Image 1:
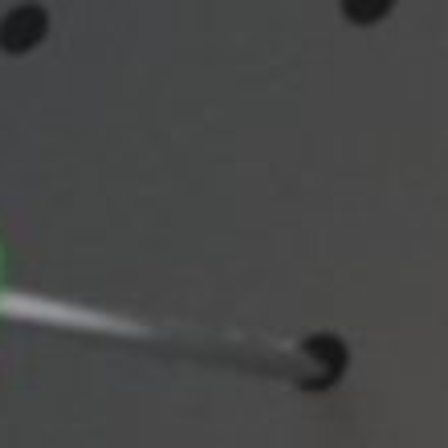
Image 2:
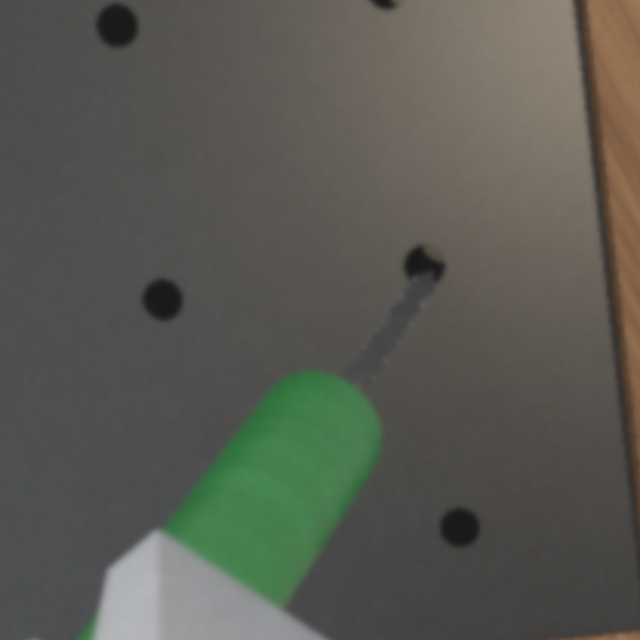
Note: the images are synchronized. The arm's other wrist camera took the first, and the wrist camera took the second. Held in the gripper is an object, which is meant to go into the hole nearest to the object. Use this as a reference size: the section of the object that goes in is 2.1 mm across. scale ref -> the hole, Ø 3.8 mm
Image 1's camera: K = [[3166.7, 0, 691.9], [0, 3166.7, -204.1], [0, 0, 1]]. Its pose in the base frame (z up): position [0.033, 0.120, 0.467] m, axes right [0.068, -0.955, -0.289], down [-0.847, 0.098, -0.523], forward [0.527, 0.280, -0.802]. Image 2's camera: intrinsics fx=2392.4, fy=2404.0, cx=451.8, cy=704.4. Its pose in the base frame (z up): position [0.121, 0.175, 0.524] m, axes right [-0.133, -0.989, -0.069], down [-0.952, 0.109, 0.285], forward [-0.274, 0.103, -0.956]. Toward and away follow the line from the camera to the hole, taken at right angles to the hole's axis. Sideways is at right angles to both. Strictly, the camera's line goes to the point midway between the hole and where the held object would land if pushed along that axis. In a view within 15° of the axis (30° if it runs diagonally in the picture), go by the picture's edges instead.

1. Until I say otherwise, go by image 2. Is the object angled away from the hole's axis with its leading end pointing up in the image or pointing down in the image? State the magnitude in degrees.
15° up
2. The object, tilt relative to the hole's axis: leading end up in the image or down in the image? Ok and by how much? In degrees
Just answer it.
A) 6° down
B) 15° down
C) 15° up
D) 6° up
C
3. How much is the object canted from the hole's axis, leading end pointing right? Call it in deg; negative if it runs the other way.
11
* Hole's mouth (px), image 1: [318, 362]
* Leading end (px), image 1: [326, 371]
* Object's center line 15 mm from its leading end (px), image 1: [157, 337]
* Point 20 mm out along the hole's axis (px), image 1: [173, 218]
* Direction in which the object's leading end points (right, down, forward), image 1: [0.51, 0.27, 0.82]
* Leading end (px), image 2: [432, 272]
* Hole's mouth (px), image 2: [424, 265]
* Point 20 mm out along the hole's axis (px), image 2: [404, 293]
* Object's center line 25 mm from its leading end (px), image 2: [349, 389]
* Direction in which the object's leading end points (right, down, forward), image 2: [0.26, -0.52, 0.81]
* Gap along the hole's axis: 0.2 mm
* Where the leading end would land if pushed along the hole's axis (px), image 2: [432, 272]
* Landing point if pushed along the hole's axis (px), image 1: [327, 372]
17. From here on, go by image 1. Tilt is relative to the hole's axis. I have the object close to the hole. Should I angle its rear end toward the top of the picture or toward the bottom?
Top
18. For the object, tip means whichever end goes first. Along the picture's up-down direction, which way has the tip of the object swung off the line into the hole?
Upward
